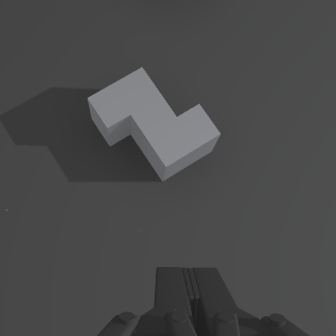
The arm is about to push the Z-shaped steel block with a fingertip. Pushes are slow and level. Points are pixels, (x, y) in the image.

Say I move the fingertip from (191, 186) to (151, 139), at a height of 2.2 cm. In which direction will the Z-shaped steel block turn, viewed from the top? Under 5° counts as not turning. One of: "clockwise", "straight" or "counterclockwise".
clockwise
